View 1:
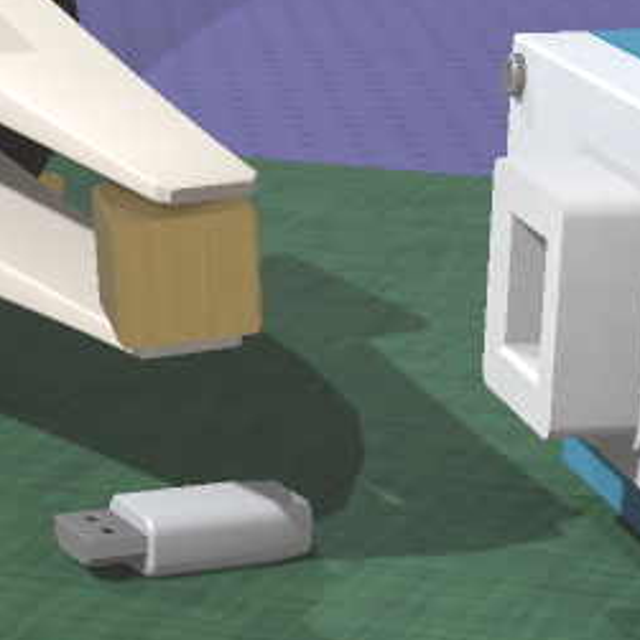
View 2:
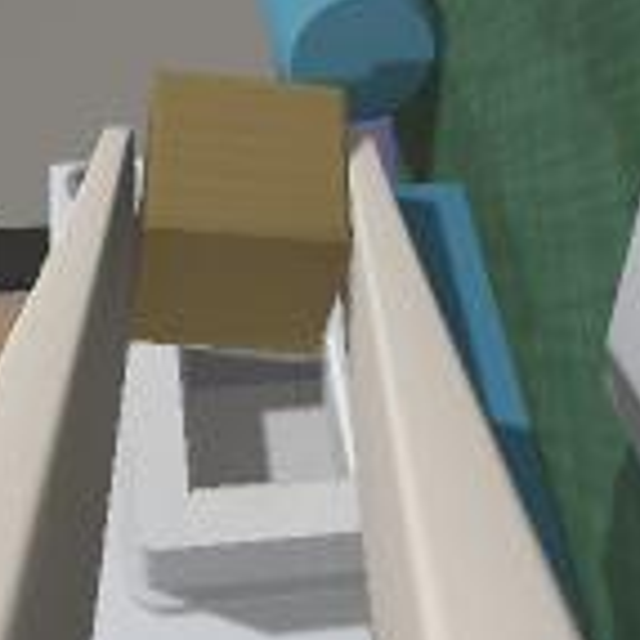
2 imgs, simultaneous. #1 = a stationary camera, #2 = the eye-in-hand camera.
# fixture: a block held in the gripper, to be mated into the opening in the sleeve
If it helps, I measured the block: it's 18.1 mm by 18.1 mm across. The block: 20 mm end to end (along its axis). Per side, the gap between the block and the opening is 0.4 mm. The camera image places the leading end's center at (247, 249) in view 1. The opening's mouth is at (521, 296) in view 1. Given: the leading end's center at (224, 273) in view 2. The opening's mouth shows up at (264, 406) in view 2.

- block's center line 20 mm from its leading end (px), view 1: (106, 267)
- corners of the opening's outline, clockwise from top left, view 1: (506, 215), (544, 244), (536, 378), (498, 344)
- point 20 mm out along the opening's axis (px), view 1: (382, 300)
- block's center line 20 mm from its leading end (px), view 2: (252, 147)
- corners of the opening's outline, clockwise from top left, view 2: (184, 346), (327, 335), (350, 471), (196, 485)
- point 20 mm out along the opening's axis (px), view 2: (274, 323)
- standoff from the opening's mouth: 38.4 mm
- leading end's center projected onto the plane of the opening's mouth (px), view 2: (214, 447)
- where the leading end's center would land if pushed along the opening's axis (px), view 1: (514, 241)
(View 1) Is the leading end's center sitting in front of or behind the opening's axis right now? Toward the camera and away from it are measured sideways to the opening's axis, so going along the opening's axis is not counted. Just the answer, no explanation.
behind
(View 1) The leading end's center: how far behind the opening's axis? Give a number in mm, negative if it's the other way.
3.1
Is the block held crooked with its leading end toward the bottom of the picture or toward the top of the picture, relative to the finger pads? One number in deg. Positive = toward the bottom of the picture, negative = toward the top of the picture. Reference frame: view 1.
-8.2
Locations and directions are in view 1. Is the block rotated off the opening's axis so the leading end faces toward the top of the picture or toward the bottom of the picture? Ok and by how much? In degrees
up, 5.4°
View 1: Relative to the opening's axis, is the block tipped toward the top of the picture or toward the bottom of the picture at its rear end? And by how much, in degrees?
down, 5.4°
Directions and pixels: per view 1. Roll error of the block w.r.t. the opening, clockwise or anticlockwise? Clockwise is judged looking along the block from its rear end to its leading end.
clockwise
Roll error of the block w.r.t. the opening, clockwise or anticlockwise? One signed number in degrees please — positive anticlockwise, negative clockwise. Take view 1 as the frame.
-6.5
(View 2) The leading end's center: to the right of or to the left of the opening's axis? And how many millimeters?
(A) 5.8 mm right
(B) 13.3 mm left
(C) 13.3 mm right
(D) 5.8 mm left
D
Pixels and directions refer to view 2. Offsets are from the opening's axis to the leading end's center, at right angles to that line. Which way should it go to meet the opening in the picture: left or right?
Right
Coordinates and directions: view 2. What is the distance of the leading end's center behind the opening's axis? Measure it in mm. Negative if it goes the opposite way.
-6.0
